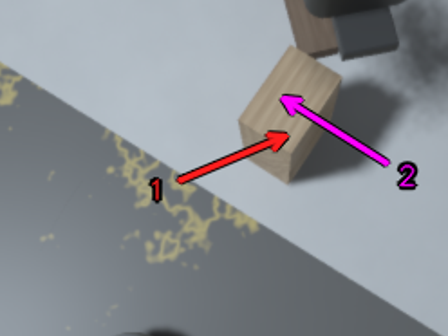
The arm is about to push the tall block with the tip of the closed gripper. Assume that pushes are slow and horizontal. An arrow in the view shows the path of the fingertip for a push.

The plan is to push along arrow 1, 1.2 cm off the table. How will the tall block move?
It slides along with almost no turn.
